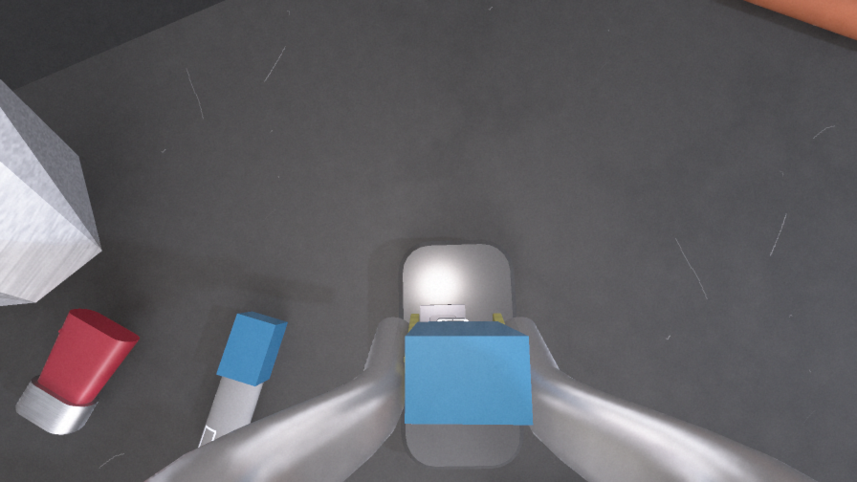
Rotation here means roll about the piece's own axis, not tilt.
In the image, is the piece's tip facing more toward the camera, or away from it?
Away
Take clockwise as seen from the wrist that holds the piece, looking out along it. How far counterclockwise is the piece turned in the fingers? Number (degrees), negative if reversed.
0
